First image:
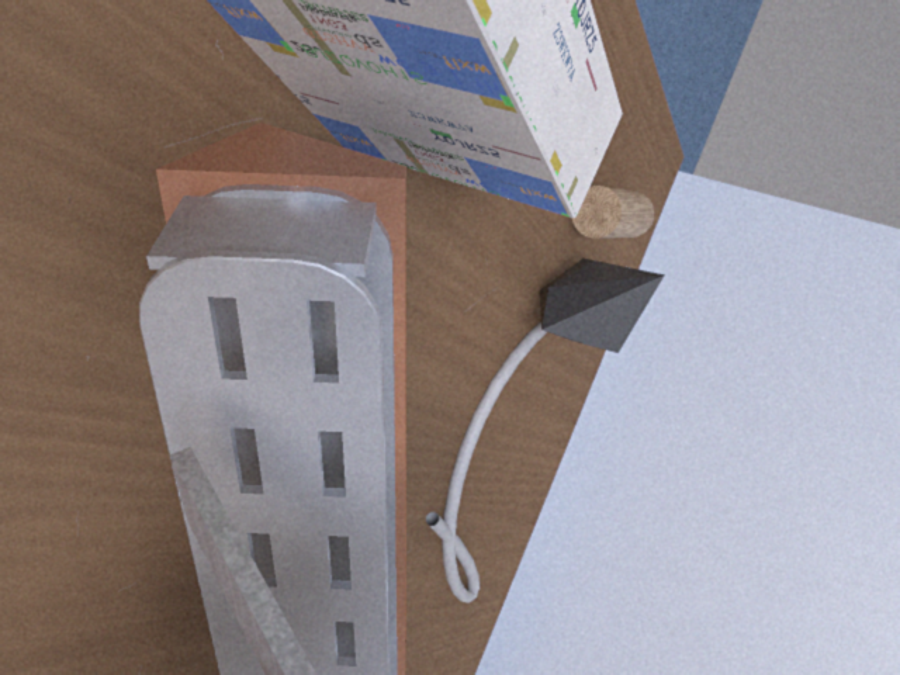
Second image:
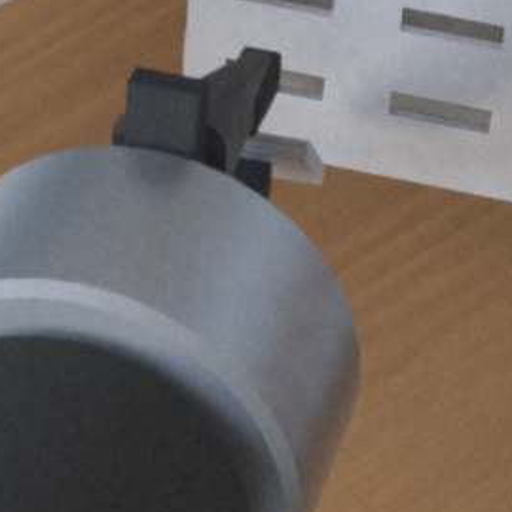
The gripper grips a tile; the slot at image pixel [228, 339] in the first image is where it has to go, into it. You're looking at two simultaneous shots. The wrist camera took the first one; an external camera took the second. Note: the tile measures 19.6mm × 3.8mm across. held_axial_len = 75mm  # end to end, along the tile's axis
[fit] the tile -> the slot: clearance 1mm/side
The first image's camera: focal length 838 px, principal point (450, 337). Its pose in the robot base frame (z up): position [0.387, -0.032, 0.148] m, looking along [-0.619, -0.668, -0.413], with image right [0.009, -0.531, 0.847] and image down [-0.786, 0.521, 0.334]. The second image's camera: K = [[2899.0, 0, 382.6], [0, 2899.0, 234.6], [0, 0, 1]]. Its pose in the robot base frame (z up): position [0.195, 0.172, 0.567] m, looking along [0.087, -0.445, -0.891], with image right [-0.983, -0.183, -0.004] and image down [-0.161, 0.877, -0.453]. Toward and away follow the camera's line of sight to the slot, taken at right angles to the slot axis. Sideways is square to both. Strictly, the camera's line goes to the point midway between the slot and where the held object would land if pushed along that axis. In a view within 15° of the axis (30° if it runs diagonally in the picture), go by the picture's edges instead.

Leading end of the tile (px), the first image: (188, 485)
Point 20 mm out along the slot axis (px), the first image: (204, 401)
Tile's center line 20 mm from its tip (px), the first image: (230, 564)
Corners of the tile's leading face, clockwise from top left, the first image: (169, 454), (189, 445), (206, 513), (187, 521)
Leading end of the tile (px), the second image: (275, 168)
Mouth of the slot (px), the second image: (274, 79)
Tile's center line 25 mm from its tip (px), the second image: (268, 160)
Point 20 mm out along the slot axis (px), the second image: (252, 124)
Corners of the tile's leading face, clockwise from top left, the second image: (229, 151), (325, 166), (322, 185), (226, 169)
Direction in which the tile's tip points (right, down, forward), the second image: [0.02, 0.04, 1.00]
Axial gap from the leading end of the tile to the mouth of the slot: 34.1 mm
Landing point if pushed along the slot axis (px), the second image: (312, 88)
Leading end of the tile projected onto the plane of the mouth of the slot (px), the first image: (231, 370)
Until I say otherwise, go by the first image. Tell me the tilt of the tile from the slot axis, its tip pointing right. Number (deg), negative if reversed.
-33.7
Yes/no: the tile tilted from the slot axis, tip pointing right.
No
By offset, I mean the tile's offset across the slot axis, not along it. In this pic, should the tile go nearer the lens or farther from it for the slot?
Nearer
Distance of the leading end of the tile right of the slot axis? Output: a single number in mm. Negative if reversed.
2.8
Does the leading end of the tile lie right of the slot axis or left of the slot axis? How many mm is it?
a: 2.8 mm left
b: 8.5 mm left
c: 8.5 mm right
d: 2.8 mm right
d
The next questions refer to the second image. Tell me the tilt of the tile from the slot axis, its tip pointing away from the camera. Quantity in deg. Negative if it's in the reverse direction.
34.7
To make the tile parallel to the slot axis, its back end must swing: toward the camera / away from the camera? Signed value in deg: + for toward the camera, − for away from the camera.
-34.7
